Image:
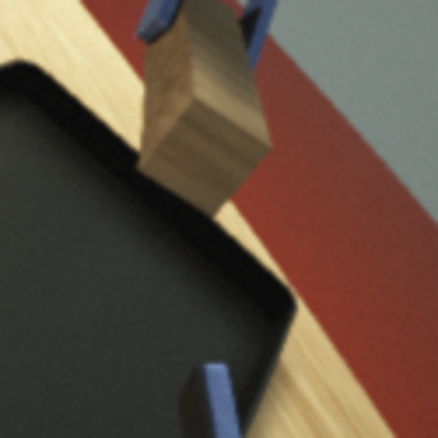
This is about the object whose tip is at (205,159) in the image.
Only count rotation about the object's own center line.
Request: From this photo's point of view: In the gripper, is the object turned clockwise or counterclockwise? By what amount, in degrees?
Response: counterclockwise, 1 degree
